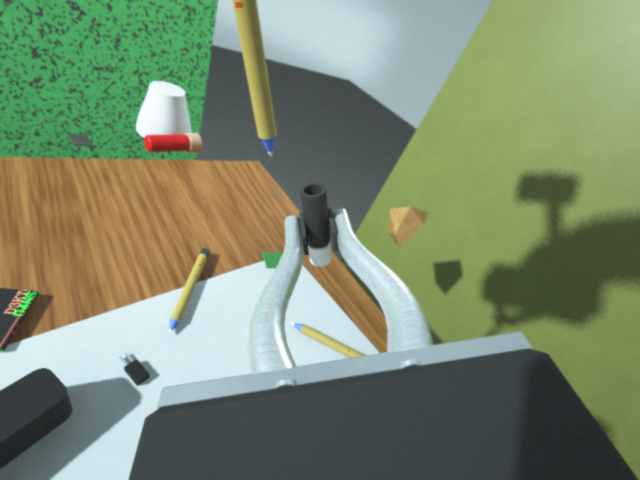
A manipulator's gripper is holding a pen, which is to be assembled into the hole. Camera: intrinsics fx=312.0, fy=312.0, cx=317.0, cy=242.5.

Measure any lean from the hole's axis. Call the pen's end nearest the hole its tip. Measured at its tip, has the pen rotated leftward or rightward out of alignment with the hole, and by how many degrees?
Leftward, 2°
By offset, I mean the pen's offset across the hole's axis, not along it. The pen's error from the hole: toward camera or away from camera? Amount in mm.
Away from camera, 11 mm.
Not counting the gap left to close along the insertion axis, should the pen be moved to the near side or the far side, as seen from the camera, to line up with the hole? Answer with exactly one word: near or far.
near
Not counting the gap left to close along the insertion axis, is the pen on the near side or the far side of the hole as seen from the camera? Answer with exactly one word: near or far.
far
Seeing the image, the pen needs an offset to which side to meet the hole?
The right
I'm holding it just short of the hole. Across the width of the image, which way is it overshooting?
To the left.
